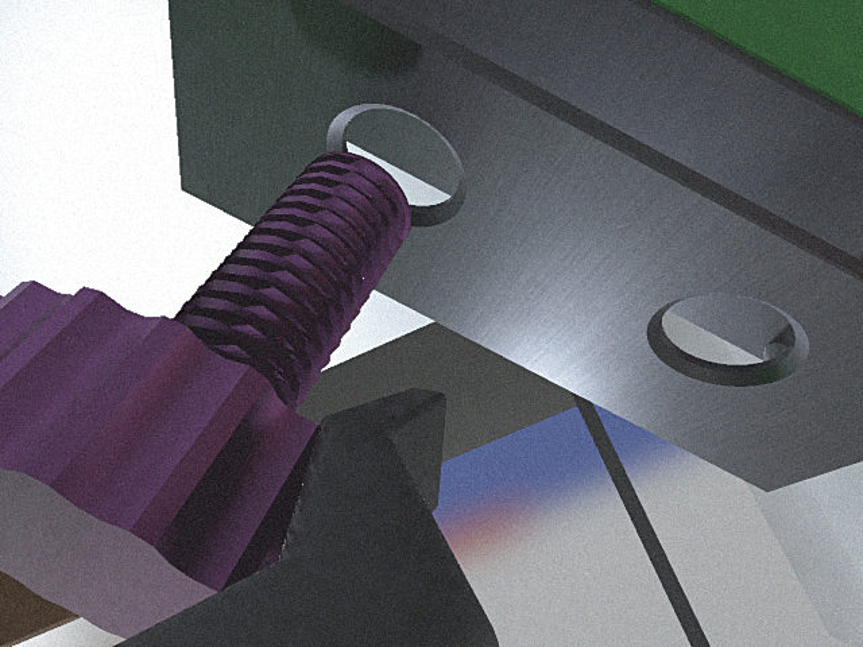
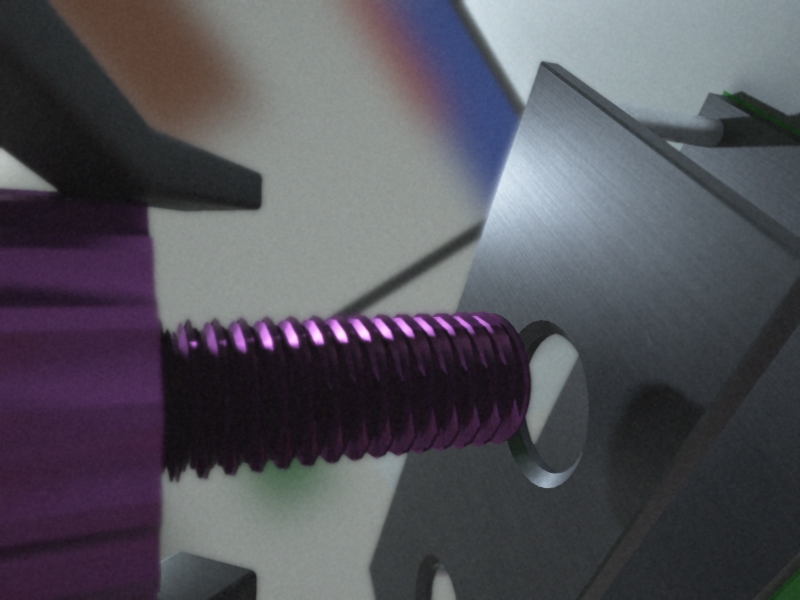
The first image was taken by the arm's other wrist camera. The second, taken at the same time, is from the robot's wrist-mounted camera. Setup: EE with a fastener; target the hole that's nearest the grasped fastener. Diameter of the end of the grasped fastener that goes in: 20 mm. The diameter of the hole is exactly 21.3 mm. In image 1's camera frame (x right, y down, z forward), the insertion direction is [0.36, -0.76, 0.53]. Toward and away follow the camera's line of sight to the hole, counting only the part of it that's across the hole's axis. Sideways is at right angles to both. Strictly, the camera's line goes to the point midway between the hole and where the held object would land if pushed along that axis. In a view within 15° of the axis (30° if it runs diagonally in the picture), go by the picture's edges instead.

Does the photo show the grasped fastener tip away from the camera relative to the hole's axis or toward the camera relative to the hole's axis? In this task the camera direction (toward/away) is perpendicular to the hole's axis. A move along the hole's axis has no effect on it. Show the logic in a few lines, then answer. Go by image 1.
Image 1: leading end at (357,202), hole at (395,170)
Image 2: leading end at (494,376), hole at (539,402)
Let g be the gap along the axis, d the offset away from image 1's camera, and s the offset to the right in image 1
s ≈ -2.4 mm
In image 1 it looks 7.6 mm out along the axis: 0.74 g + 0.68 d + 0.01 s = 7.6
In image 2 it looks -3.9 mm across the axis (down is positive): -0.81 d + 0.59 s = -3.9
Solving: g = 7.5 mm, d = 3.1 mm
So: Away

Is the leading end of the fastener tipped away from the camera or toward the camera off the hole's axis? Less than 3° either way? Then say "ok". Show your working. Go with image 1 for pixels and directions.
If it were straight, the fastener would be seen about 52° from end-on
It's seen about 44° from end-on
Its rear end leans 52 - 44 = 8° toward the camera, so its leading end points away from the camera
So: Away

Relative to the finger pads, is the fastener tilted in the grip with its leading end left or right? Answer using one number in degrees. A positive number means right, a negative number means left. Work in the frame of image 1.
-1
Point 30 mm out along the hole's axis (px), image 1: (311,305)
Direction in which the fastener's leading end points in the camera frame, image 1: [0.35, -0.68, 0.65]
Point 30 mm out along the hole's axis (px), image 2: (349,402)
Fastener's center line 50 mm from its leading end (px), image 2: (136,403)
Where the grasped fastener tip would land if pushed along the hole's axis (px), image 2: (539,377)
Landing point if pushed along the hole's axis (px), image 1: (376,172)
